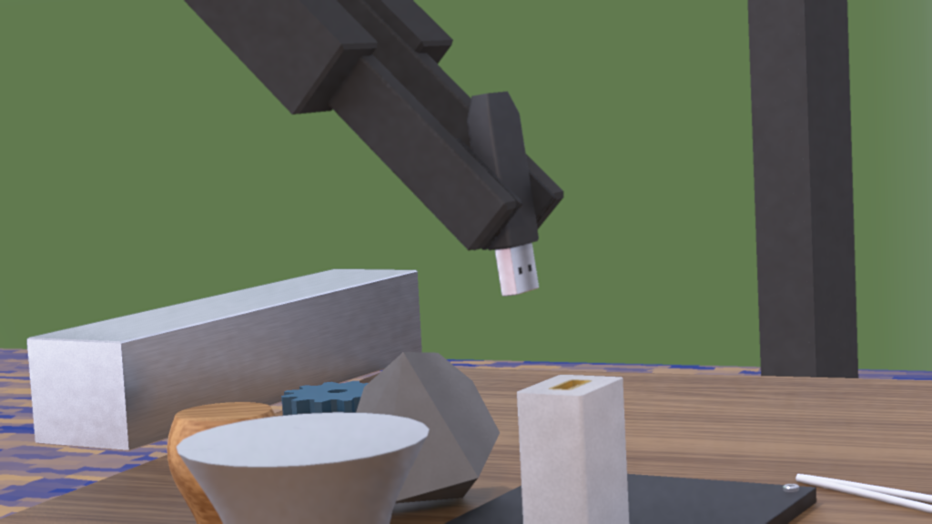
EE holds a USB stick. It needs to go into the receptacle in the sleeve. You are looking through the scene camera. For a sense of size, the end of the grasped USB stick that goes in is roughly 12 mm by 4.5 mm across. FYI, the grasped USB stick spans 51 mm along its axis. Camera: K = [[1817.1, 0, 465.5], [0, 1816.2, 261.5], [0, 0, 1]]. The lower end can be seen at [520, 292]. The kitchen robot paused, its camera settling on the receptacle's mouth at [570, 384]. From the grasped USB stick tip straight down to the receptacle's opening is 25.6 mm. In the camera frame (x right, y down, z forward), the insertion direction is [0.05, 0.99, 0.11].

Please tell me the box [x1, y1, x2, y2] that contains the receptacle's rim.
[551, 380, 589, 389]
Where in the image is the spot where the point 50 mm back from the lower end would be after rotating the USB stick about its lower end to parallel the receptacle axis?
[510, 95]
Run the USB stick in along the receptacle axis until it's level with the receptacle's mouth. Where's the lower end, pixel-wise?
[525, 391]
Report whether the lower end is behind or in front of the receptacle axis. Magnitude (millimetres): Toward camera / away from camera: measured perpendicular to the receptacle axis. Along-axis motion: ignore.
in front, 6.2 mm
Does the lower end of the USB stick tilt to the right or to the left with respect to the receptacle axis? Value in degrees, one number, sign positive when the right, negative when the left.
6
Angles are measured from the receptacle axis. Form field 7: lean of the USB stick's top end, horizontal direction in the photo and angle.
Left, 6°
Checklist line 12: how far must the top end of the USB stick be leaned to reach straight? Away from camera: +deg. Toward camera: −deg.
-3°
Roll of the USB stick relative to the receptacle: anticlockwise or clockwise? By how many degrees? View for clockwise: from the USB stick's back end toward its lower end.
0°
